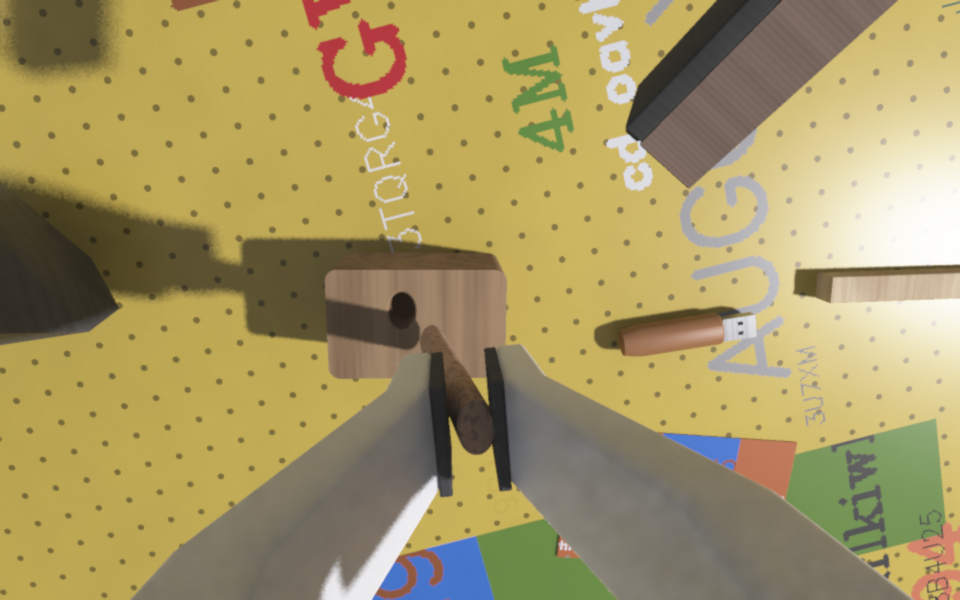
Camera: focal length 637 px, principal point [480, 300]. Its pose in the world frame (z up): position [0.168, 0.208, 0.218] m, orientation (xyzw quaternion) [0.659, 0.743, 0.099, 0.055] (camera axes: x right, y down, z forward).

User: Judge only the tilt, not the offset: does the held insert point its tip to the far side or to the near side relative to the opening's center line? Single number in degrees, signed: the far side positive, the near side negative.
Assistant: 4
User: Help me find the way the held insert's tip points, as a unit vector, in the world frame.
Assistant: [0.06, -0.14, -0.99]
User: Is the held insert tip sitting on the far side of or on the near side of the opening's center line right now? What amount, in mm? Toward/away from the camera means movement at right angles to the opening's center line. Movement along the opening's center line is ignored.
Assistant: Far side, 6 mm
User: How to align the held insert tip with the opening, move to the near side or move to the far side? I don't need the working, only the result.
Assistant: Near side
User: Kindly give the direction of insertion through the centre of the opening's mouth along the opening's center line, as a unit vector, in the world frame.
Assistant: [0.00, 0.00, -1.00]
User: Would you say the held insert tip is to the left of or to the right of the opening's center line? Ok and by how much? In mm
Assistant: Right, 11 mm
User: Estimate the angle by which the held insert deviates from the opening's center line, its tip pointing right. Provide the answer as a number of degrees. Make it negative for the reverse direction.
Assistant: -8
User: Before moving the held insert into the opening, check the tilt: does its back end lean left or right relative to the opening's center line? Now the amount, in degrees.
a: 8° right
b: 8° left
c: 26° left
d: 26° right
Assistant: a
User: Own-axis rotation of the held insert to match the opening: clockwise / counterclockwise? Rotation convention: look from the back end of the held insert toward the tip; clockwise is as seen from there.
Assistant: Clockwise
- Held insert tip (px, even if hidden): [432, 343]
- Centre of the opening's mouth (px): [401, 311]
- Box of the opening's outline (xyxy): [388, 292, 414, 329]
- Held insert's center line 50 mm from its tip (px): [461, 399]
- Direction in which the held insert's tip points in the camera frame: [-0.19, -0.17, 0.97]
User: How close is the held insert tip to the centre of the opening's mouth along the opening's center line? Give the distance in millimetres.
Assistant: Can't tell exactly when looking along the axis: roughly 0 to 19 mm. A side view would help.
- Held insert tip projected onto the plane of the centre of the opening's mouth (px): [433, 335]
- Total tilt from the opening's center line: 9°
